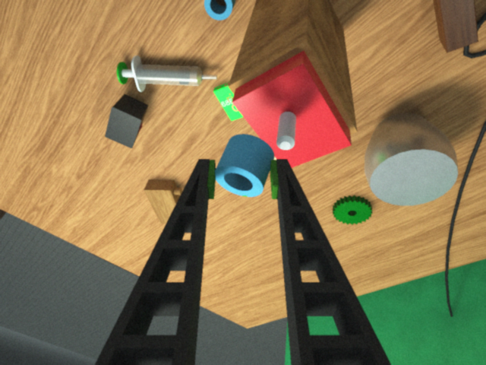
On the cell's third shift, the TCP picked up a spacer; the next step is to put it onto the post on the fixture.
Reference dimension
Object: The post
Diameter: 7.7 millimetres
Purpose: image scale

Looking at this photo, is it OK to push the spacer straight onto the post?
Not yet. Swing the spacer's back end 10° right and 12° towards the camera, pivoting on its leading end. Move the spacer 13.6 mm right. Then push it straight on.

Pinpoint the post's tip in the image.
(285, 145)

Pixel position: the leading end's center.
(251, 150)

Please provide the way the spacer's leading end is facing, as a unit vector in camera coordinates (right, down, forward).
[0.32, -0.81, 0.50]

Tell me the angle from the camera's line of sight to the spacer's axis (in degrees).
55°

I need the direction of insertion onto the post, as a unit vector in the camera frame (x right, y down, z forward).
[0.14, -0.72, 0.68]

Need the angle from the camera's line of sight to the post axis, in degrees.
40°

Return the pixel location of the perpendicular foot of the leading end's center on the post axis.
(284, 154)

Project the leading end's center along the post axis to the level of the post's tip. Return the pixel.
(252, 141)
